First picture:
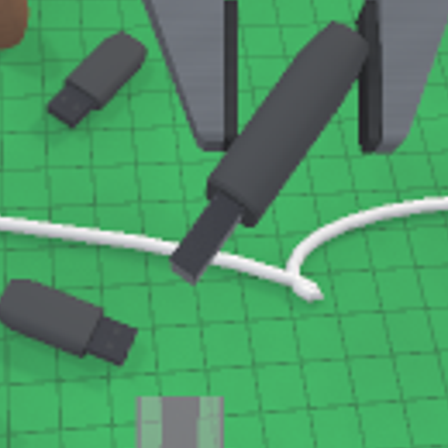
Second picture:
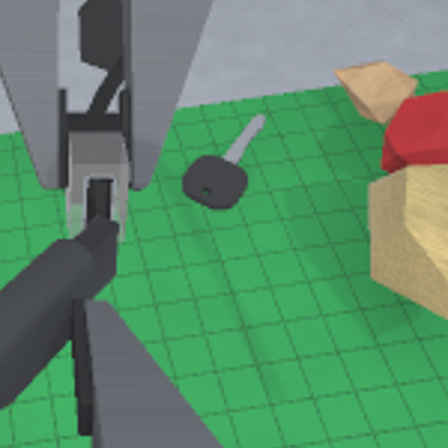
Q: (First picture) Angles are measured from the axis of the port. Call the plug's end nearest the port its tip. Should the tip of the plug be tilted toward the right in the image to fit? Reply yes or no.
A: yes
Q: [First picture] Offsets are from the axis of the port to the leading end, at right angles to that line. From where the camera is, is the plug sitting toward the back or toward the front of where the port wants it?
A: front
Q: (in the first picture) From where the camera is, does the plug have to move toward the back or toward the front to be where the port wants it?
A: back
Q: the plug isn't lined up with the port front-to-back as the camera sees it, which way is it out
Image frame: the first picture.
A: forward, toward the camera
